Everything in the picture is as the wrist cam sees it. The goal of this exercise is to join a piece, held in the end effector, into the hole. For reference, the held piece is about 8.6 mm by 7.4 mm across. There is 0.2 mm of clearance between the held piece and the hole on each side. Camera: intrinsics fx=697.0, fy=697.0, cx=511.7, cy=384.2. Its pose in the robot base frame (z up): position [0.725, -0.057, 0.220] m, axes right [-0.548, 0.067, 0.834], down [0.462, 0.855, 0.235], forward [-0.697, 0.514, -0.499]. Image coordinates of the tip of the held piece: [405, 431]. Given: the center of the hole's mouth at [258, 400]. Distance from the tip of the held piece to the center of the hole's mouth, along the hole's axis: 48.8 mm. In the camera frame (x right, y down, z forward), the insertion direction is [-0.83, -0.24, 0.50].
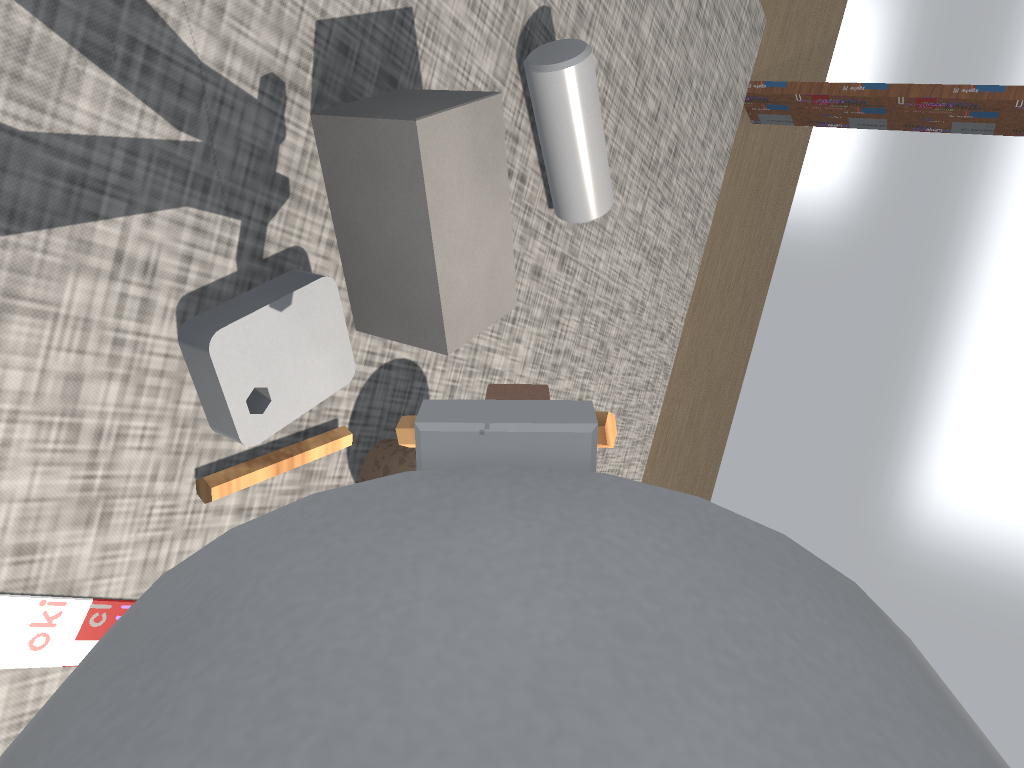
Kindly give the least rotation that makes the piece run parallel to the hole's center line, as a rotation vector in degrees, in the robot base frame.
[-12, 12, 0]

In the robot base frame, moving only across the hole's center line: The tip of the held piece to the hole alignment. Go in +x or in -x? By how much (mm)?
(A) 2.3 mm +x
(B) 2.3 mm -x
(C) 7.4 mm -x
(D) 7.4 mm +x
D

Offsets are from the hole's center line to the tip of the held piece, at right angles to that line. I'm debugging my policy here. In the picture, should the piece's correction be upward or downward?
Downward

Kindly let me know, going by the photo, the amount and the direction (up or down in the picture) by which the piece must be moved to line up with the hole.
Down, 5.7 mm

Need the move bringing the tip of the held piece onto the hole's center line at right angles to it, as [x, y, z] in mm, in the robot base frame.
[7.4, 0.7, 0.0]

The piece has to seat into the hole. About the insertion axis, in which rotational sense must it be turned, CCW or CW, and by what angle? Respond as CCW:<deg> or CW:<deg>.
CCW:13

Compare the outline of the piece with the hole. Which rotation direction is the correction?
Counterclockwise

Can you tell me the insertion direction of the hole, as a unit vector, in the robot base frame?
[0.00, 0.00, -1.00]

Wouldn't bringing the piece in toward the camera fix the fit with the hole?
Yes

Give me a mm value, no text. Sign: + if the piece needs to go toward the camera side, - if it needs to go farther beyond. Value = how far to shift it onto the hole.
4.8

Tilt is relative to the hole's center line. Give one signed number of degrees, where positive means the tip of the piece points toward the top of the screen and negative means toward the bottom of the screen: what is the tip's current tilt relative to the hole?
-16

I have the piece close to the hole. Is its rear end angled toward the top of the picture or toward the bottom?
Top
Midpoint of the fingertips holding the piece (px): [517, 423]
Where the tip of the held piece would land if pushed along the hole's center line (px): [278, 386]
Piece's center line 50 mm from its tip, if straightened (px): [576, 492]
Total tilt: 16 deg
